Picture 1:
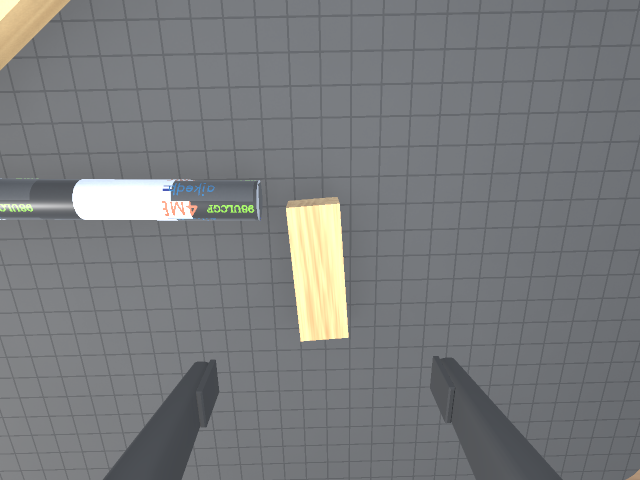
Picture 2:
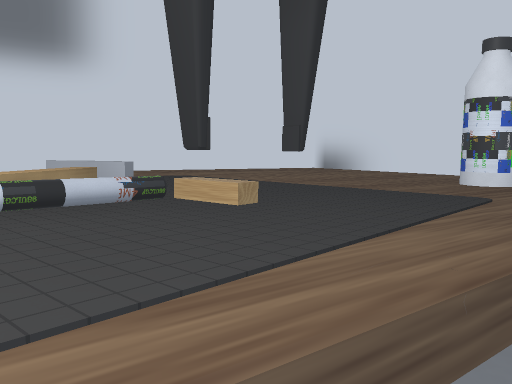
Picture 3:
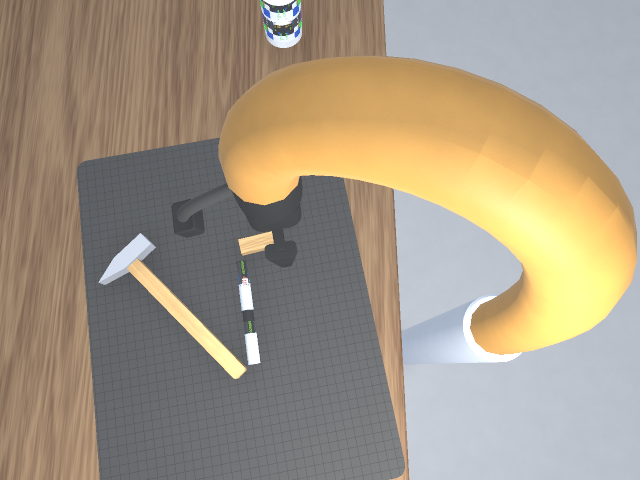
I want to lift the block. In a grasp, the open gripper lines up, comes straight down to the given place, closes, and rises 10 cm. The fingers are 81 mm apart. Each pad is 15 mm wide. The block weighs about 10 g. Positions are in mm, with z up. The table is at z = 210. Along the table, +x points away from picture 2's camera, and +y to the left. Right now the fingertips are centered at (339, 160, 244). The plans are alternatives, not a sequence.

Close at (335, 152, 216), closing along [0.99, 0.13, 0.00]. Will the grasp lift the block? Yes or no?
No

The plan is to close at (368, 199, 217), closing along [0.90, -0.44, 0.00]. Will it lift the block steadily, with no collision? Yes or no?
Yes

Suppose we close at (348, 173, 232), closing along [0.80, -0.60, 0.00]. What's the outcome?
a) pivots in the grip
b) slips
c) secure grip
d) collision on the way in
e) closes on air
e

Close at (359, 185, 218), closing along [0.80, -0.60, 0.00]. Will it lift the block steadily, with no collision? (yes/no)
yes

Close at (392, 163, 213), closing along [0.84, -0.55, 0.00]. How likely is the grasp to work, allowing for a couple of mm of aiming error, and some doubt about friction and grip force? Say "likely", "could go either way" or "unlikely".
unlikely

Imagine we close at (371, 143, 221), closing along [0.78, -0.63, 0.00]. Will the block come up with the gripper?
No

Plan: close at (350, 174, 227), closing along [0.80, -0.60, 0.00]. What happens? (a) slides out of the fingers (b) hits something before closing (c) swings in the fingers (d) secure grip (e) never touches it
e

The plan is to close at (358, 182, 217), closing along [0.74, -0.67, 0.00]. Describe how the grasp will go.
It's held firmly, and lifts cleanly.

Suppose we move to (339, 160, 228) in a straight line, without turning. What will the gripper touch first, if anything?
Nothing
